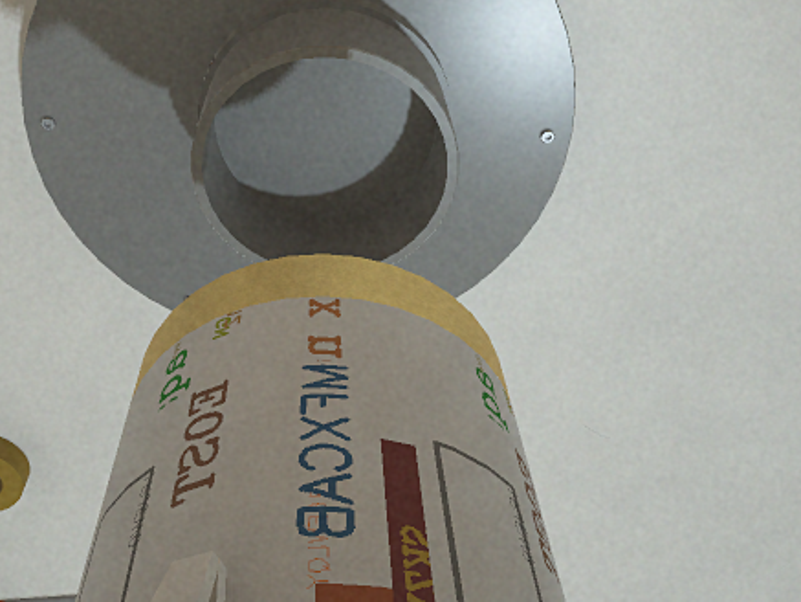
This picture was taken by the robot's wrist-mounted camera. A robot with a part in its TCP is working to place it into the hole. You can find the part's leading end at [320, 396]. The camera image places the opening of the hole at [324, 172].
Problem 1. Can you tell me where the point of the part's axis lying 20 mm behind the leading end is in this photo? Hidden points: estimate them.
[320, 491]
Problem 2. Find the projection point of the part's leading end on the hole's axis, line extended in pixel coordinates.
[322, 398]
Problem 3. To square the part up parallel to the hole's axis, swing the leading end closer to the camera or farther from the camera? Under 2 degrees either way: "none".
none
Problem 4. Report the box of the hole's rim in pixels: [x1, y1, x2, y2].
[202, 58, 447, 272]
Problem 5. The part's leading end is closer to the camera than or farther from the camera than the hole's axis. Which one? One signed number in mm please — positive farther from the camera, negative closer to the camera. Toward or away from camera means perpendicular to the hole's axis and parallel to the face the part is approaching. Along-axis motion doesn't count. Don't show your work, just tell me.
-0.5
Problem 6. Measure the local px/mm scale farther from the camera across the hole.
3.4
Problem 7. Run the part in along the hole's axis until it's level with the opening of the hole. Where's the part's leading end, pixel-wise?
[324, 171]
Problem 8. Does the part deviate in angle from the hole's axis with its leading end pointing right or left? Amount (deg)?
0 degrees
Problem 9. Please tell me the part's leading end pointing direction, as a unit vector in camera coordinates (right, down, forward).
[0.00, -0.47, 0.88]
